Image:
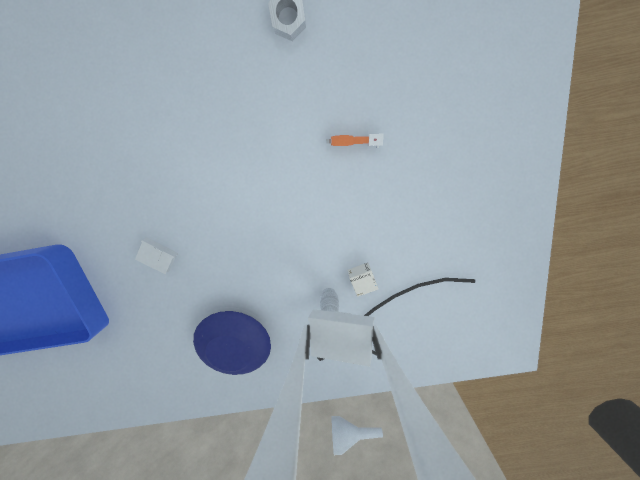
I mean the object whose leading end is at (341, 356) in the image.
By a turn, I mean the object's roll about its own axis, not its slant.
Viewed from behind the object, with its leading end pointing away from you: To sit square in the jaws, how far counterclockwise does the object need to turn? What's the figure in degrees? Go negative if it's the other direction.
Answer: 16
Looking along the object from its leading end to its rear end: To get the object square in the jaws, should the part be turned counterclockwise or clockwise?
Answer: Clockwise
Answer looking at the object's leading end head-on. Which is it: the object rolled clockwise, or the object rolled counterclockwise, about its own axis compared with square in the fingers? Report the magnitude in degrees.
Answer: 16° counterclockwise
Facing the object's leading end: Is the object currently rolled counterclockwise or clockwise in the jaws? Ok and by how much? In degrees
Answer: 16° counterclockwise
